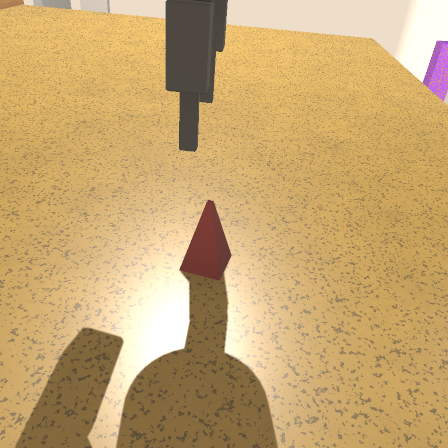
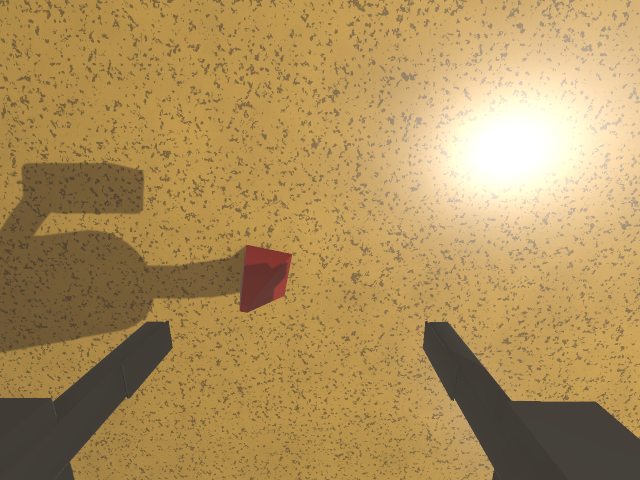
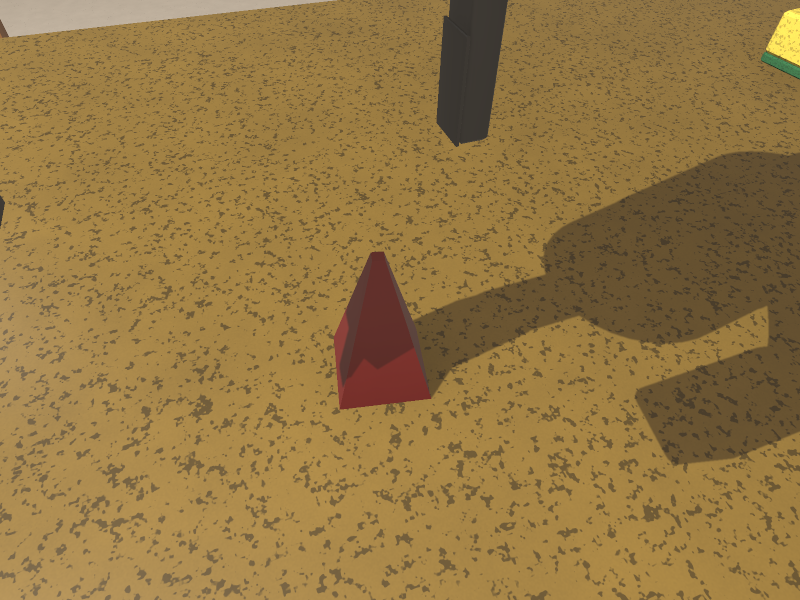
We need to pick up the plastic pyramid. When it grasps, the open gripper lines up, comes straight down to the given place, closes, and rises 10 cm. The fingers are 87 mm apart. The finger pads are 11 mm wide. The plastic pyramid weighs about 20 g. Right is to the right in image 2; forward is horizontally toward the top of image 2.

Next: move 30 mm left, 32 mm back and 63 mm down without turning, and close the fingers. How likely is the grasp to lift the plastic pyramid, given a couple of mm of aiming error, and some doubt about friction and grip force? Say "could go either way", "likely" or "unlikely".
unlikely

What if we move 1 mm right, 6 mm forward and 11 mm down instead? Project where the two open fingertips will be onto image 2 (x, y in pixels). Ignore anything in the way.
(187, 303) and (418, 303)

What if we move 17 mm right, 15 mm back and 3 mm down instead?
(226, 366) and (465, 367)
